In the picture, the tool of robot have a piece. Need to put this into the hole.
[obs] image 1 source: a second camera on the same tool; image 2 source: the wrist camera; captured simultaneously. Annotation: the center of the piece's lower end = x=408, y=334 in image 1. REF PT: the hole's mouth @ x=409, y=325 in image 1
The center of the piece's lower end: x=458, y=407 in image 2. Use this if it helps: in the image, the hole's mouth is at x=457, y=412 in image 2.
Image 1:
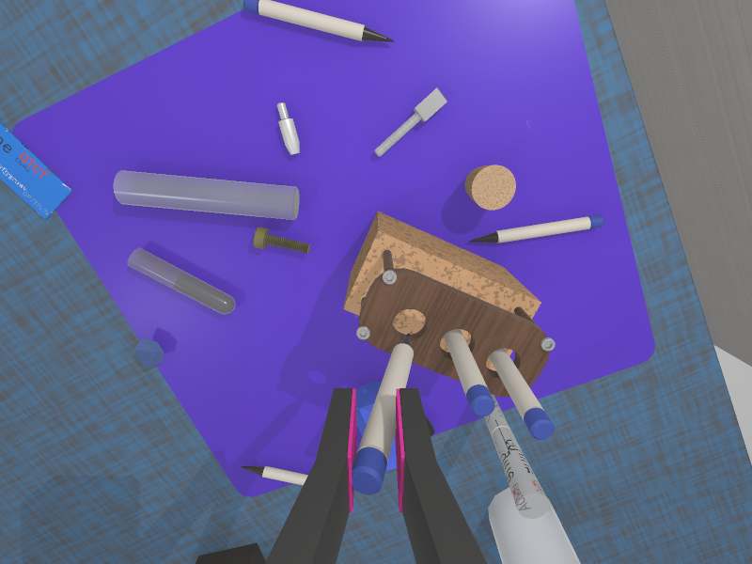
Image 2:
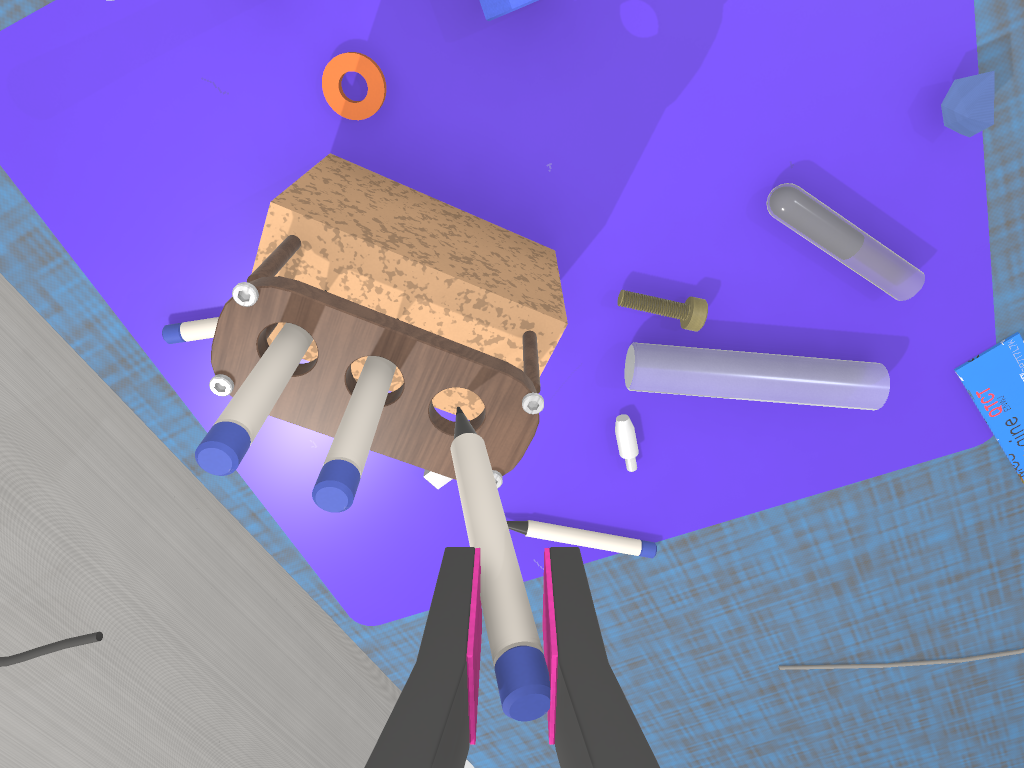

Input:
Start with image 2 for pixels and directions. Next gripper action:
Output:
Swing the piece's tail end 11 deg left, pivoting on its leading end. Move the piece 3.4 mm farther from the camera. Then guide it straight in.
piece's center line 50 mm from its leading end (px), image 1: x=392, y=390
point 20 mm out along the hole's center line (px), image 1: x=413, y=343
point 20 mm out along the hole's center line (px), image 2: x=451, y=452
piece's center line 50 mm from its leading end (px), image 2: x=486, y=523
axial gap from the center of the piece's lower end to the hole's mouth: 2.7 mm
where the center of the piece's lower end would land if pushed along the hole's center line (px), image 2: x=459, y=402
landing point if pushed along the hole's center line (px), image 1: x=408, y=331
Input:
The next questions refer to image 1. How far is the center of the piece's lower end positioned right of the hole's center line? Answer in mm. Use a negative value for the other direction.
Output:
-1.3
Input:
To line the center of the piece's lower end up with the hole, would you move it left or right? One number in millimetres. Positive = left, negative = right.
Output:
-1.3
